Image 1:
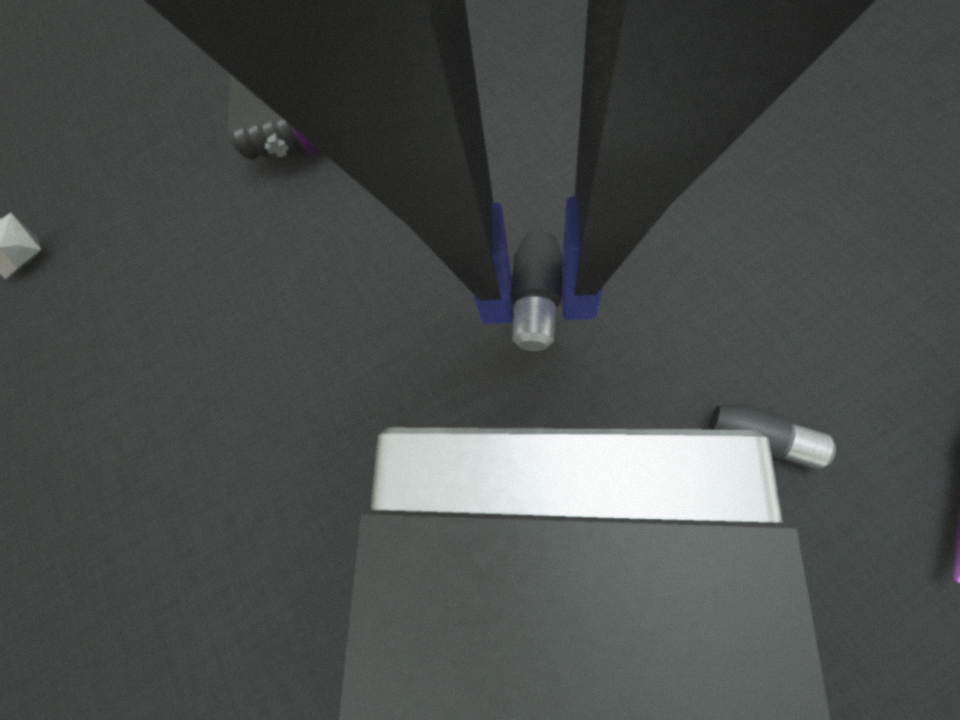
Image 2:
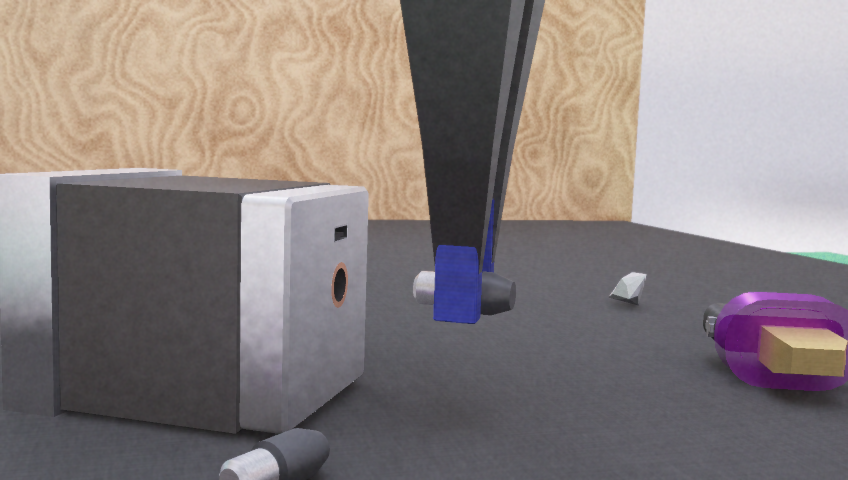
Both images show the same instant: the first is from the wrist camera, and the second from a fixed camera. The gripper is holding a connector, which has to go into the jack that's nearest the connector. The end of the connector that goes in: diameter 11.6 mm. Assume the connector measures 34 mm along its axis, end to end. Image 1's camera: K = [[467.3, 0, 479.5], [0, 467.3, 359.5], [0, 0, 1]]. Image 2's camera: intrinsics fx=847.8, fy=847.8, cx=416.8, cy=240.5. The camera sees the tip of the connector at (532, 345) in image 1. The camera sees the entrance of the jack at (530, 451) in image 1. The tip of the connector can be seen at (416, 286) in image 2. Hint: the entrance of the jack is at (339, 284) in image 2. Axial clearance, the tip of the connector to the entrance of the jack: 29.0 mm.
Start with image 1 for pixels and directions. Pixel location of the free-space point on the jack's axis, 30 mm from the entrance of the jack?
(530, 344)
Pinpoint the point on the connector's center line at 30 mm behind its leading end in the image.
(538, 252)
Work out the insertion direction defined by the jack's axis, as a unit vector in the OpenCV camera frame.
[-0.03, 0.95, -0.32]
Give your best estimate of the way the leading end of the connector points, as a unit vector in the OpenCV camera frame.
[-0.10, 0.95, -0.31]
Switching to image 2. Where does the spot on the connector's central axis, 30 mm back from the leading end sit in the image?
(500, 294)
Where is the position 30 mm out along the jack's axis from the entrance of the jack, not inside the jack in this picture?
(419, 291)
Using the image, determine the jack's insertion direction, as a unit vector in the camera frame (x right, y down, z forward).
[-0.96, -0.07, 0.27]
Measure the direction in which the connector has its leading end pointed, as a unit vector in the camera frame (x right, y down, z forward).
[-0.94, -0.07, 0.33]
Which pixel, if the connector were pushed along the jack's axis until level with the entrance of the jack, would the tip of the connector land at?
(339, 280)
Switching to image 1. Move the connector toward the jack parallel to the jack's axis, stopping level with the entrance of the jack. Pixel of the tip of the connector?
(533, 450)
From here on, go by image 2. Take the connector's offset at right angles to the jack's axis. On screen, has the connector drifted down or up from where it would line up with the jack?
Up
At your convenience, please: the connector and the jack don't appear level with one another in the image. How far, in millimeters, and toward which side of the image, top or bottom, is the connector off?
Toward the top, 1.6 mm
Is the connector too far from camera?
No
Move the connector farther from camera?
Yes
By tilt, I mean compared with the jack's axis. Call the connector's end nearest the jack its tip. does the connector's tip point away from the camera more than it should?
yes
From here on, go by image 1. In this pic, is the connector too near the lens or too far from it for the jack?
Too near
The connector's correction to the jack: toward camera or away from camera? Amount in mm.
Away from camera, 1.8 mm.
